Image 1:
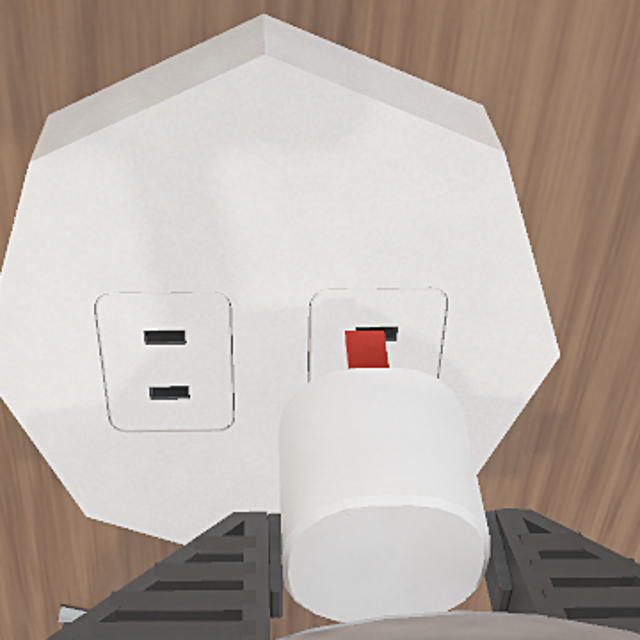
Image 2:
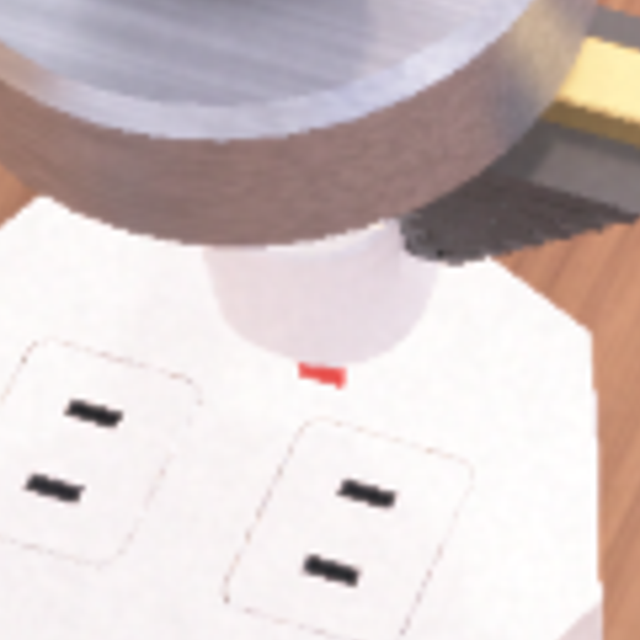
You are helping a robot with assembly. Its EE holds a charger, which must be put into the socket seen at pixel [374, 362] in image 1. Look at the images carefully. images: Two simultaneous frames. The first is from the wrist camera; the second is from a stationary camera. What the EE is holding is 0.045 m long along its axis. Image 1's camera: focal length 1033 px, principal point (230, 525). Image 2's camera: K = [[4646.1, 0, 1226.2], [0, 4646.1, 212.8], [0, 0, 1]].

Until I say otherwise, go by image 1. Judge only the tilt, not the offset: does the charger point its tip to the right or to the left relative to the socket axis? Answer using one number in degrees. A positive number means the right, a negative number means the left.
1
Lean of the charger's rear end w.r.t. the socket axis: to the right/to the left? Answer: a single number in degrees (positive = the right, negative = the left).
-1
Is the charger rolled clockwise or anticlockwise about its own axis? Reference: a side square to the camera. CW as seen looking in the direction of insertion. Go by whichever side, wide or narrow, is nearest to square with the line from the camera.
Clockwise
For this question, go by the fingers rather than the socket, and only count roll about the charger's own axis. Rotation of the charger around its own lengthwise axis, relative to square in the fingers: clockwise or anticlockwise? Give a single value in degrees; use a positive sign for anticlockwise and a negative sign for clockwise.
0
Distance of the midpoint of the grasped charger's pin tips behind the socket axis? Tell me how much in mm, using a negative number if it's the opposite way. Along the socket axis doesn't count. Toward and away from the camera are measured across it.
-15
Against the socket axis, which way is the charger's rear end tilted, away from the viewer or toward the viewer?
Away
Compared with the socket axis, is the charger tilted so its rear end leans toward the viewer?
No
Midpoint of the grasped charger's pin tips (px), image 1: (361, 364)
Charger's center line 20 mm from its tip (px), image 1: (370, 445)
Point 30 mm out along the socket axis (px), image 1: (389, 458)
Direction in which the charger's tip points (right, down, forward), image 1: [0.02, -0.73, 0.69]
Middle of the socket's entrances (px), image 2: (349, 532)
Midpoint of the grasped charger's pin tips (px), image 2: (342, 340)
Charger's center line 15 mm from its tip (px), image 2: (329, 284)
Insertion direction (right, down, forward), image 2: [-0.07, 0.58, 0.81]
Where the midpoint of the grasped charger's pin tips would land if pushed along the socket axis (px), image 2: (356, 434)
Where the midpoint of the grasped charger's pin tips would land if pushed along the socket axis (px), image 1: (351, 294)
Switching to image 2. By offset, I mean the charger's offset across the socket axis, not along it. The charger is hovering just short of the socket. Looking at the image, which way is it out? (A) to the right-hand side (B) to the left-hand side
A
